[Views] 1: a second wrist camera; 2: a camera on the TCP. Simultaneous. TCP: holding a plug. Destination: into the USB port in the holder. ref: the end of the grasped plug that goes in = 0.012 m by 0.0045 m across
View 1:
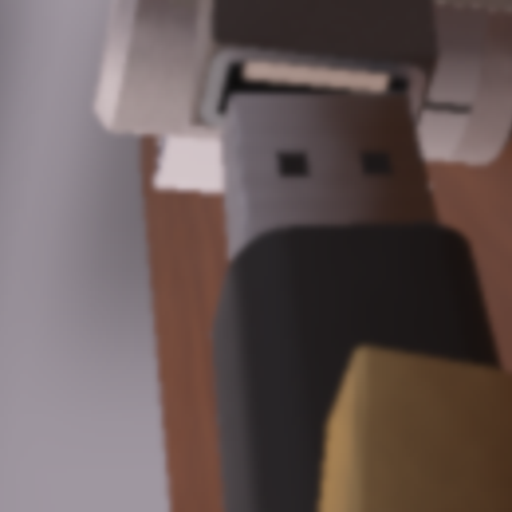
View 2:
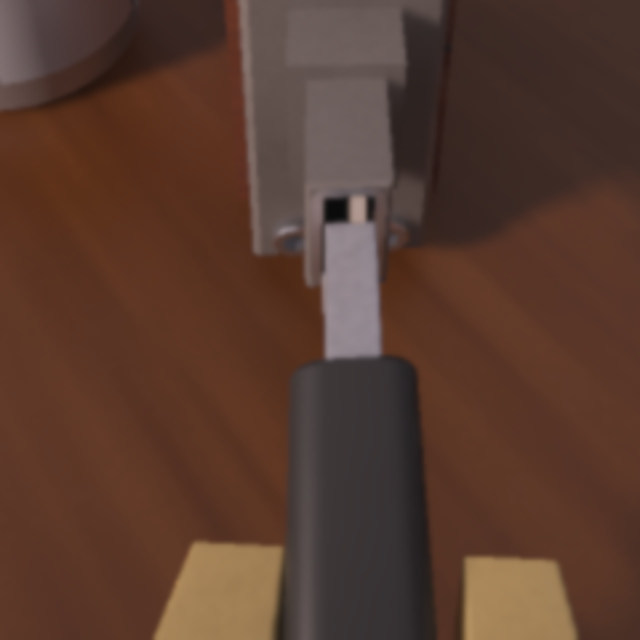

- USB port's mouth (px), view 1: (314, 96)
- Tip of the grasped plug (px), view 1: (315, 116)
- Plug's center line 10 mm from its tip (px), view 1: (337, 252)
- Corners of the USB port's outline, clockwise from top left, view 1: (228, 58), (412, 77), (396, 131), (215, 114)
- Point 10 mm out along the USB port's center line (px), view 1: (315, 226)
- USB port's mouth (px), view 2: (348, 238)
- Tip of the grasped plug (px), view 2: (349, 254)
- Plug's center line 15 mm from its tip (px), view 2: (353, 430)
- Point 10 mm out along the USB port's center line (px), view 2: (350, 339)
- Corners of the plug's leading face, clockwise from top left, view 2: (325, 222), (375, 220), (370, 284), (324, 286)
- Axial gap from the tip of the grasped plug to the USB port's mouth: 1.7 mm
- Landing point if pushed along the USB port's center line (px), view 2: (348, 238)
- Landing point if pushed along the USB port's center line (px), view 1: (315, 95)
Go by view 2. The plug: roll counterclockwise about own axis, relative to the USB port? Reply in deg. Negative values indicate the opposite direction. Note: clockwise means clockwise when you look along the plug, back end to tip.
0
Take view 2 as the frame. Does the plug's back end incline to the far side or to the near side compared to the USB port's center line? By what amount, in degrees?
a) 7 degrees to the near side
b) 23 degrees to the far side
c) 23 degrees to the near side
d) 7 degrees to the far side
d
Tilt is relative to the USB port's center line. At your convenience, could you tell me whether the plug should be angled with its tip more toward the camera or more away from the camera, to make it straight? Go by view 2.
Away
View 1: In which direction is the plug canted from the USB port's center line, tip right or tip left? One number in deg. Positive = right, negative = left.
-7
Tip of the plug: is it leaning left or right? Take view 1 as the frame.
Left.
